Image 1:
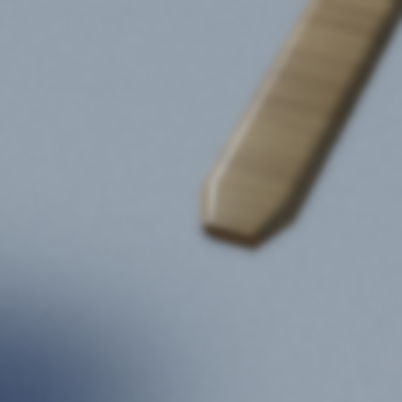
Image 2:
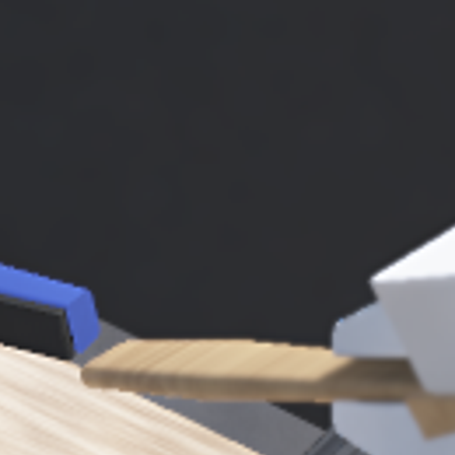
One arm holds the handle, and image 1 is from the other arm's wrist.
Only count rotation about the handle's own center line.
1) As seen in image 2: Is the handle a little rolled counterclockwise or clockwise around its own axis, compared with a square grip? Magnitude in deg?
29.9° counterclockwise

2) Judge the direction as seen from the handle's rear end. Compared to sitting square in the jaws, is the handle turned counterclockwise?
yes

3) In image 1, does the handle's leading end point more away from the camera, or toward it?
toward

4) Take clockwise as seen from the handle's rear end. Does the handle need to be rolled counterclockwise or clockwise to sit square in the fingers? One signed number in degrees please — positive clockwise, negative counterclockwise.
+29.9
